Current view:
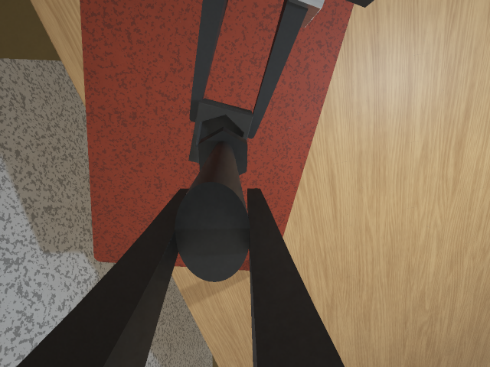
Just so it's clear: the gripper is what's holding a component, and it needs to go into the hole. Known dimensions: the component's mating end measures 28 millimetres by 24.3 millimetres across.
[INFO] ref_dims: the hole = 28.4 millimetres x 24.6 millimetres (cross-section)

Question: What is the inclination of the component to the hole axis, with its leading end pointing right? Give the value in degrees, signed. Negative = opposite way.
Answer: -1

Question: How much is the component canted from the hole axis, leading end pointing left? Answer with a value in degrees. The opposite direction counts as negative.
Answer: 1

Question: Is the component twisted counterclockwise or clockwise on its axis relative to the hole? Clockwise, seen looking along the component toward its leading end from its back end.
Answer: counterclockwise

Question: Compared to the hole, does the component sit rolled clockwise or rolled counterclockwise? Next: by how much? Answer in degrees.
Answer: 13° counterclockwise

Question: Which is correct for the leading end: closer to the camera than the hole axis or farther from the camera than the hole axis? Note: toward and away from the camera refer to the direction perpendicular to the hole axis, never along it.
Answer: farther

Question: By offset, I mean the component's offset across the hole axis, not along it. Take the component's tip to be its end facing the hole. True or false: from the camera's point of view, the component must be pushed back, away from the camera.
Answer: False

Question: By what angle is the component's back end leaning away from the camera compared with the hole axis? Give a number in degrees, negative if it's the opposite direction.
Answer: -1

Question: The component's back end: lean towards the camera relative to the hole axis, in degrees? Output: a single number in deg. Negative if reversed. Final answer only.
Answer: 1
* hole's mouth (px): [219, 139]
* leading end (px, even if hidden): [224, 151]
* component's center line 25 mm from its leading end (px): [222, 167]
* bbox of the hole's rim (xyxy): [196, 115, 242, 161]
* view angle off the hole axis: 15°
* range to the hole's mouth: 14.9 cm
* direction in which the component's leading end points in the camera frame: [-0.04, -0.40, 0.92]

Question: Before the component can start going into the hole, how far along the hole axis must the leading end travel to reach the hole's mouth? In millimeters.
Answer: Hard to tell when looking along the axis: probably 1 to 17 mm. A look from the side would settle it.
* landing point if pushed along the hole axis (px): [225, 146]
